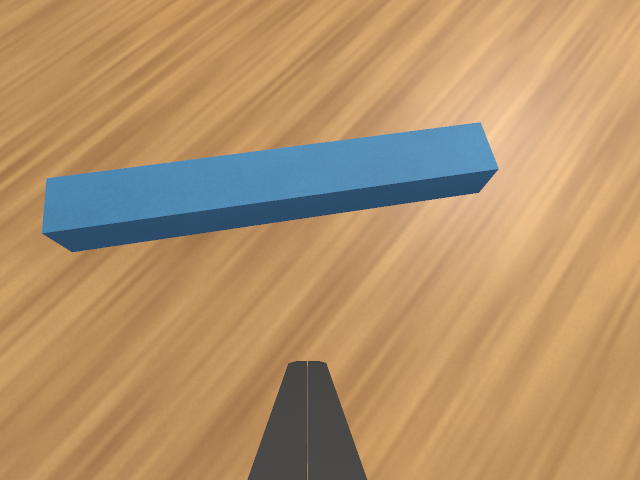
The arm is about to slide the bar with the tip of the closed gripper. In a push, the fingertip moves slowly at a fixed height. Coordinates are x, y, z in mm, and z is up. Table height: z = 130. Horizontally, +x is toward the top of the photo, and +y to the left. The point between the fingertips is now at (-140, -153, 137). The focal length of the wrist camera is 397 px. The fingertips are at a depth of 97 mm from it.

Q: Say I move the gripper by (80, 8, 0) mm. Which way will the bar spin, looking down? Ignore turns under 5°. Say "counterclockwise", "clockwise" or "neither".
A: counterclockwise

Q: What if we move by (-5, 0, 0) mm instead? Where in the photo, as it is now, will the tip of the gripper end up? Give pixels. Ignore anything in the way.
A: (307, 395)

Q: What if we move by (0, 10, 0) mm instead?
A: (268, 373)

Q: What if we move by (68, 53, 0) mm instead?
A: (134, 138)

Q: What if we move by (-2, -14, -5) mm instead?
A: (361, 382)
